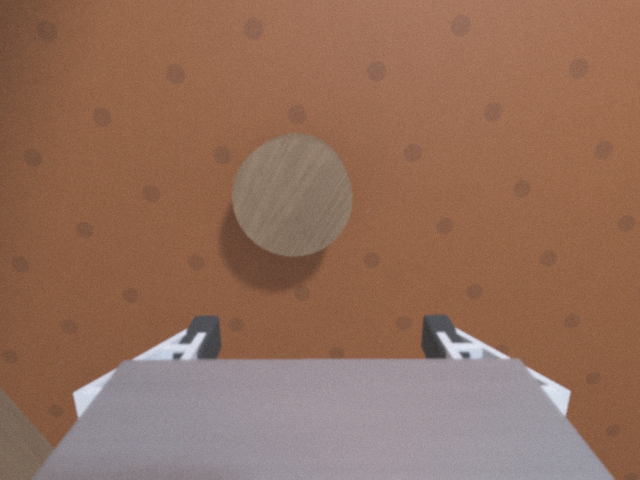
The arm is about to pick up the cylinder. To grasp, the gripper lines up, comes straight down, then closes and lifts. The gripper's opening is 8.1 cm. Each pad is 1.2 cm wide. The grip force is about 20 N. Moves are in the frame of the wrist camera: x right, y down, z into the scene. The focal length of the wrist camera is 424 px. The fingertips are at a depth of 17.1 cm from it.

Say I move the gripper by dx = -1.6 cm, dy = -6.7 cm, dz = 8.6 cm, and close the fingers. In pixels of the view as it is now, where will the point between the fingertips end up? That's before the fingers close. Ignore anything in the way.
(294, 190)

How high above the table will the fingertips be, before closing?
2.7 cm

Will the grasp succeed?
Yes

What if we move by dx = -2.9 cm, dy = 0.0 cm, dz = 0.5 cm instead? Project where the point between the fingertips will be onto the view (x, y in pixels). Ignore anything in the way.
(252, 329)

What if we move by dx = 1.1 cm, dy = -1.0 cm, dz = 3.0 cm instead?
(344, 296)

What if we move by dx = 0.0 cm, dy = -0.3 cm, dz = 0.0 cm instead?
(321, 325)

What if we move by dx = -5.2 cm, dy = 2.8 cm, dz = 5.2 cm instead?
(222, 362)
